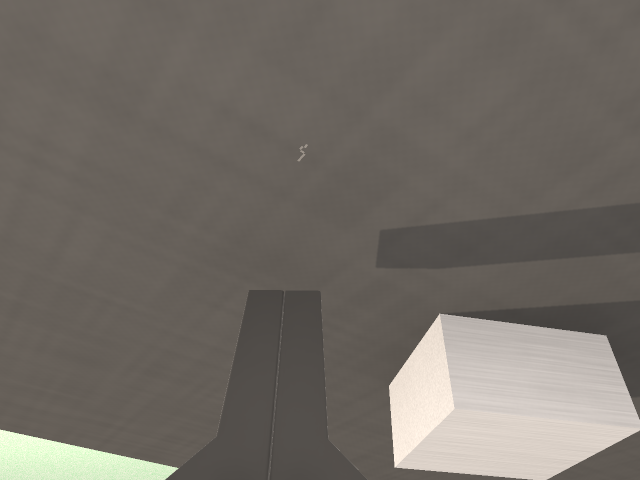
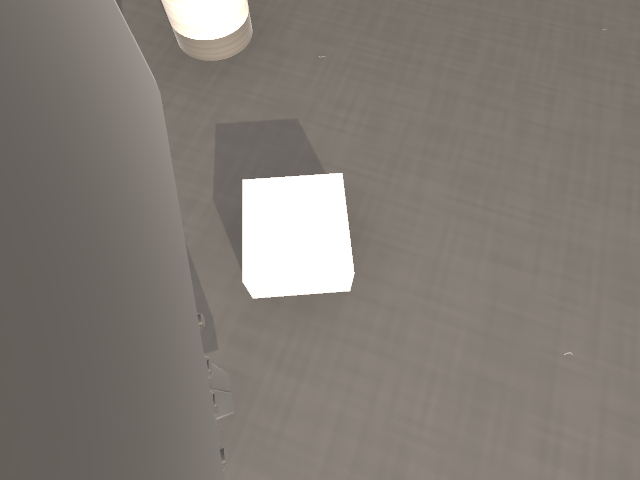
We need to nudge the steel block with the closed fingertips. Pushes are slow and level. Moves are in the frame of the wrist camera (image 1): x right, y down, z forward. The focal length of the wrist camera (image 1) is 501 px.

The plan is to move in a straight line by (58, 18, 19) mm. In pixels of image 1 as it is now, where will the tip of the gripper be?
(514, 368)

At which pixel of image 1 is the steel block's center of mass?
(496, 404)

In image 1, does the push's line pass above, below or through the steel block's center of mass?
Above it

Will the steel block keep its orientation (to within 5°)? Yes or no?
No

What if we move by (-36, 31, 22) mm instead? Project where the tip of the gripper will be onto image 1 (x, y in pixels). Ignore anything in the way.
(153, 415)

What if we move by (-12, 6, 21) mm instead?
(245, 322)
